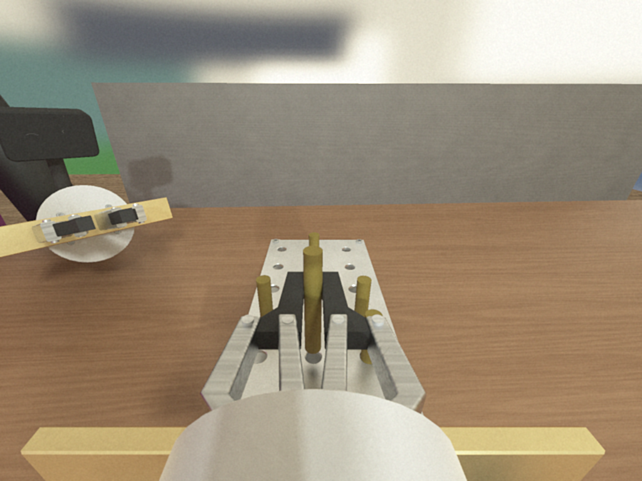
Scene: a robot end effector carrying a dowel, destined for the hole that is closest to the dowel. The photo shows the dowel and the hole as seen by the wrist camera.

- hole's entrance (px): (313, 356)
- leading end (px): (312, 347)
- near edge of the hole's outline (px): (313, 363)
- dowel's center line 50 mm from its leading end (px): (312, 270)
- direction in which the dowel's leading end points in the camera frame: [0.00, 0.89, 0.45]
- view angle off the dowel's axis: 41°
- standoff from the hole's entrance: 10 mm
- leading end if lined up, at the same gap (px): (313, 343)
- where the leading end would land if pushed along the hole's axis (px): (312, 359)
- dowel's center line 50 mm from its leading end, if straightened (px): (312, 270)

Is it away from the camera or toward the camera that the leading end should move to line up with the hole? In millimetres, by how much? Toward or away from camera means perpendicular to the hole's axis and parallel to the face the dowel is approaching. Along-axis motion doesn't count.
away, 2 mm

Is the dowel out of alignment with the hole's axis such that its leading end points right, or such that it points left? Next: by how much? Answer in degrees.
0°

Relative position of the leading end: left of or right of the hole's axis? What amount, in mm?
0 mm
